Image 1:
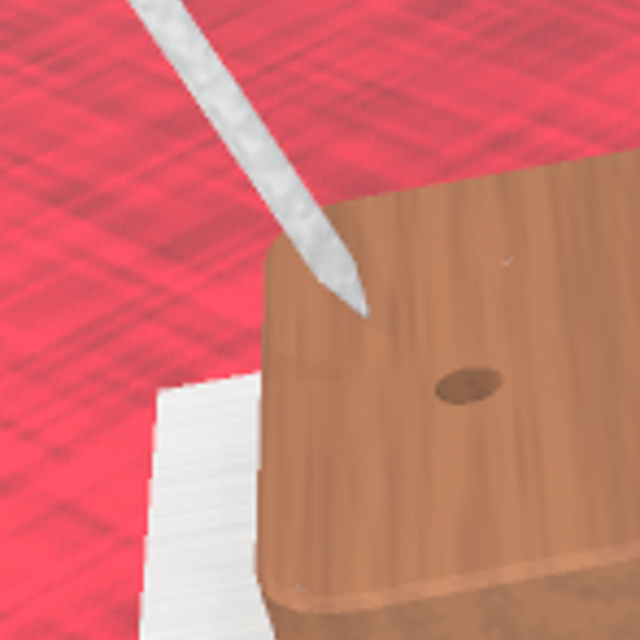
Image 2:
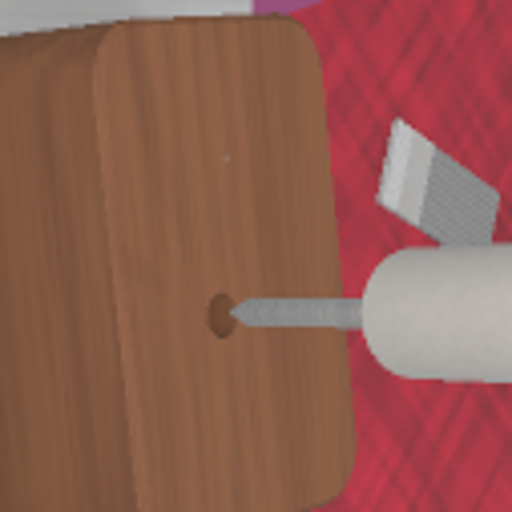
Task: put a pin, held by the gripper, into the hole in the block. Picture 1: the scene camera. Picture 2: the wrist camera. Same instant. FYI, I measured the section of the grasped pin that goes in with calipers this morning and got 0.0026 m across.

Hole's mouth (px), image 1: (468, 385)
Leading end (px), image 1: (367, 315)
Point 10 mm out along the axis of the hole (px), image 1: (435, 253)
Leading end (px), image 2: (230, 312)
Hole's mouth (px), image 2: (222, 315)
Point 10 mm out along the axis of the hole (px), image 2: (299, 315)
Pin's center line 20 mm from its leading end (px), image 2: (347, 312)
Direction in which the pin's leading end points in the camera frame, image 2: [-0.57, 0.00, 0.82]
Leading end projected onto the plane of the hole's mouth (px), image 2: (185, 312)
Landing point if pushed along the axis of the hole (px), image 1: (387, 391)

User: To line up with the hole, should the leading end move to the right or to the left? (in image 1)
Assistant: Right

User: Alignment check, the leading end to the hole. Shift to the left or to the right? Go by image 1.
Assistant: Right

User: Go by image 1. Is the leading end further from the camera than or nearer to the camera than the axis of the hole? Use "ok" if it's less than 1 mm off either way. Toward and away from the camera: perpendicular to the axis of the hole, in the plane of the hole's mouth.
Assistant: Further

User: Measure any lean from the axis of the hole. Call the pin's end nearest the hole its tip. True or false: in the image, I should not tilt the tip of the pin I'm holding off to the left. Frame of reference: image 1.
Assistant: False
